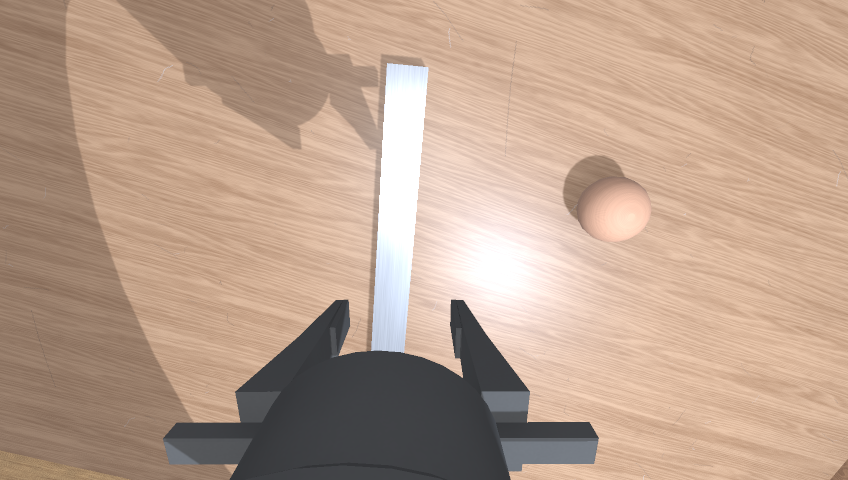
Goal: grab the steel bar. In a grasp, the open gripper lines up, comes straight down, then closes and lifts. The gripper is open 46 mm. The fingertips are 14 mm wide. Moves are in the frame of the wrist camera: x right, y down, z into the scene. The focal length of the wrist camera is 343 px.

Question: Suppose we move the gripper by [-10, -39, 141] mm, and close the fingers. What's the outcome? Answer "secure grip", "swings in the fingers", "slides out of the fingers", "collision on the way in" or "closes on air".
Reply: secure grip

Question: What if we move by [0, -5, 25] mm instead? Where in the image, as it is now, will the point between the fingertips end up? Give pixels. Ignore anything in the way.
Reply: [403, 293]

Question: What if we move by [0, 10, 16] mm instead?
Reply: [402, 325]

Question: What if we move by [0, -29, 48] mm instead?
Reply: [405, 247]

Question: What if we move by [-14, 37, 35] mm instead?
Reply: [380, 365]
